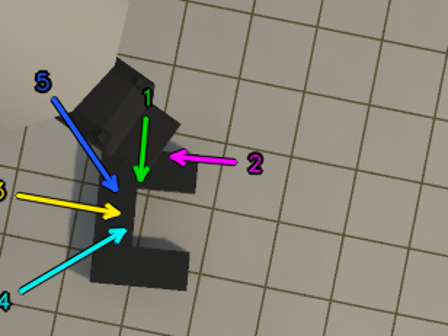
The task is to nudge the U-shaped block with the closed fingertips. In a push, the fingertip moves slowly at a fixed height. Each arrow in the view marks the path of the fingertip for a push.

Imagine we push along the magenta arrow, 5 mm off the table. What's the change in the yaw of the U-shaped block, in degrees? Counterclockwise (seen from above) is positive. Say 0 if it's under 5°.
17

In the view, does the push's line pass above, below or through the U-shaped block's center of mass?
Above it

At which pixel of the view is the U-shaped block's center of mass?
[137, 217]

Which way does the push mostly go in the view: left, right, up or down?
left

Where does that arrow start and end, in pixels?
From [234, 162] to [172, 156]
